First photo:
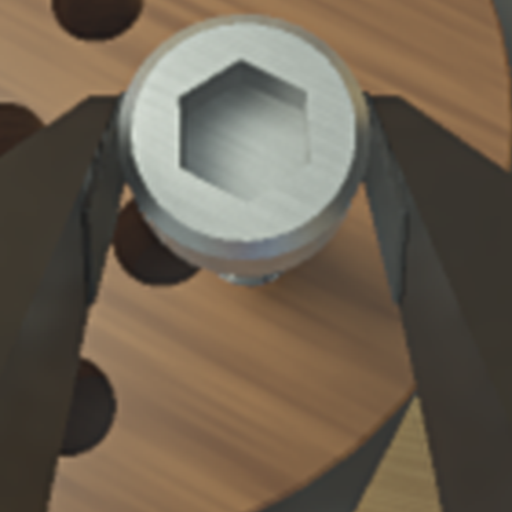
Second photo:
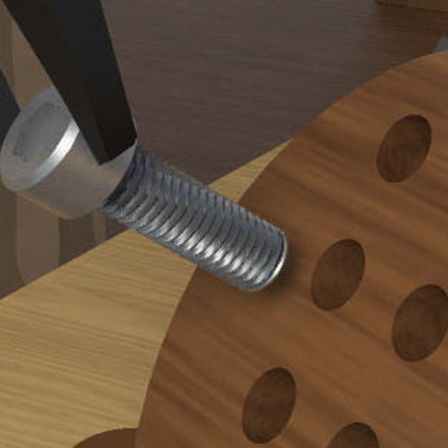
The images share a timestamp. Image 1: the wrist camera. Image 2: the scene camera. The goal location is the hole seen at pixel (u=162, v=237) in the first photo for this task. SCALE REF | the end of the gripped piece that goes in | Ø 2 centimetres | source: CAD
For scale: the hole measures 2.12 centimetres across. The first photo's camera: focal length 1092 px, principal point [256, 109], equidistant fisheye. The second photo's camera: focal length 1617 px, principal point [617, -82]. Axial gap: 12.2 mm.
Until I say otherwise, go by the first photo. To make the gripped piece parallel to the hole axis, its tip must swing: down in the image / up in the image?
down
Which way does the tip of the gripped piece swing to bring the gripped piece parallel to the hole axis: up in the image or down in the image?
down
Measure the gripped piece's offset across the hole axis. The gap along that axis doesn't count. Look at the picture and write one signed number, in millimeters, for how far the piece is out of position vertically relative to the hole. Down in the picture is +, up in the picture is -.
+2.6 mm
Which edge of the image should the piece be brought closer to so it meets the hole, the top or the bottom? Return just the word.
top
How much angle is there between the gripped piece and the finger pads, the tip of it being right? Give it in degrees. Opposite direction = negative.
1
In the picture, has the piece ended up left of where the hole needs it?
No
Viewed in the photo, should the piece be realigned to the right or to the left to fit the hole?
Left
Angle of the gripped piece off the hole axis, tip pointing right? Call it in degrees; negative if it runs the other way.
1
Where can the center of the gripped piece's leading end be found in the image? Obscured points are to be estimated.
[249, 236]
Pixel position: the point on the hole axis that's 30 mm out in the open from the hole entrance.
[149, 198]
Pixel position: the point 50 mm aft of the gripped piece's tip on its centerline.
[246, 183]
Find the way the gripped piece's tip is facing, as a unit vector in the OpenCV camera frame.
[0.00, 0.27, 0.96]
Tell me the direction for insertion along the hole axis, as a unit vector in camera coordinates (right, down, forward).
[-0.01, 0.34, 0.94]
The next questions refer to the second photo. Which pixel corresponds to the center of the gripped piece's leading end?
[264, 261]
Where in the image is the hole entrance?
[337, 274]
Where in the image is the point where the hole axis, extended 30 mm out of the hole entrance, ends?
[260, 238]
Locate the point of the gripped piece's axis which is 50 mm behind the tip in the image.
[132, 186]
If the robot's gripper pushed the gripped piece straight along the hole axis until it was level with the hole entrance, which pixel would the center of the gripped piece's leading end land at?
[294, 275]
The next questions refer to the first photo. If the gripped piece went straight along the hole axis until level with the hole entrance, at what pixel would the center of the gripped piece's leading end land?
[249, 249]
